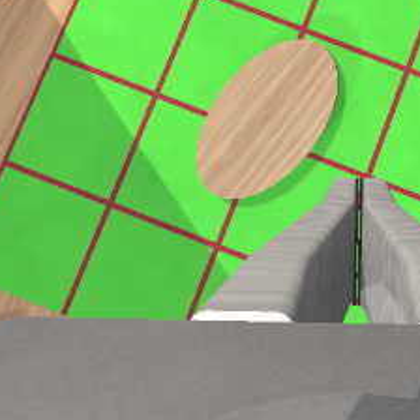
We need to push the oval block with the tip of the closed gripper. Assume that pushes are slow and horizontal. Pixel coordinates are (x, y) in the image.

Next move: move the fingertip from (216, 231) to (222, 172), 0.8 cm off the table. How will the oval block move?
It slides, and turns clockwise by about 10° (seen from above).
